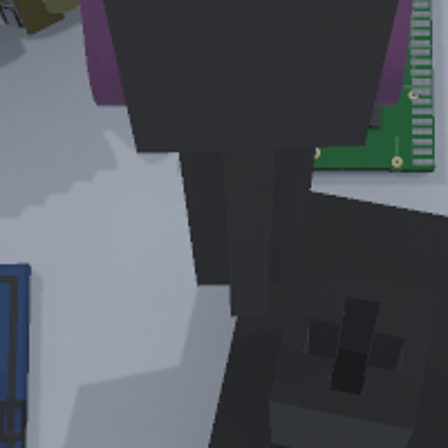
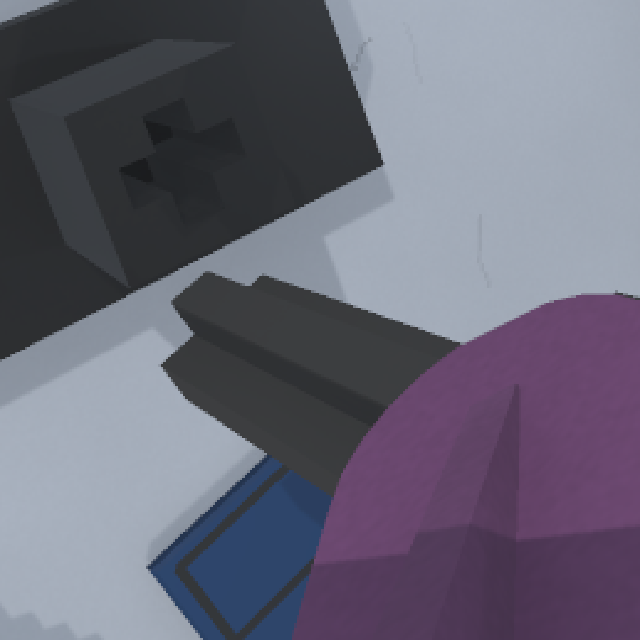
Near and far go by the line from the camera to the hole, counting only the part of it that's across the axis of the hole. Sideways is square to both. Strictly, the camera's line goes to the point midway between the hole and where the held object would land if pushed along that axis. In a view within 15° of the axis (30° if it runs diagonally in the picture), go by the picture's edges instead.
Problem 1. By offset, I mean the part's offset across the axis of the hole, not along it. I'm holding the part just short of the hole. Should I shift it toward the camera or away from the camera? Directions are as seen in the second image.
I should shift it toward the camera.
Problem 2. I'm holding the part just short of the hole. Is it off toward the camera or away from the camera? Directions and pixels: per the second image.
It's off away from the camera.
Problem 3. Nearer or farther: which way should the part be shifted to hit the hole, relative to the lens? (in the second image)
Nearer
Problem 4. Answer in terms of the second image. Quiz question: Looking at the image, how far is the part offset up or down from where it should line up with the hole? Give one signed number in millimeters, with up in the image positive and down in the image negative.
-14.2 mm
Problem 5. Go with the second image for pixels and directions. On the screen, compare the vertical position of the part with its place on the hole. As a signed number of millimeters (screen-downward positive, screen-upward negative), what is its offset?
+14.2 mm
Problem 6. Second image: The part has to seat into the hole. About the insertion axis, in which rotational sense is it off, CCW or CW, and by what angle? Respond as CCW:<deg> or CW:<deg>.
CCW:14
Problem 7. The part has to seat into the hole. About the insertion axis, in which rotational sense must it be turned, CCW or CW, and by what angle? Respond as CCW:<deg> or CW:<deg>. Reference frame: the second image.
CW:14
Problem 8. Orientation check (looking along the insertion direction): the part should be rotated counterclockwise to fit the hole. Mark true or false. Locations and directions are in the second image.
False
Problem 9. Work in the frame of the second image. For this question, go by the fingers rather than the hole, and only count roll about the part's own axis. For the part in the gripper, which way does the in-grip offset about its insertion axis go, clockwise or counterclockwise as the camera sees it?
counterclockwise
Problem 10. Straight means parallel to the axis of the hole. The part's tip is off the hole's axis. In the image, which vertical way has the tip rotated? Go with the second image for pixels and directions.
Down
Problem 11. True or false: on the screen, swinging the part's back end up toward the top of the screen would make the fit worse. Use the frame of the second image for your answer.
True
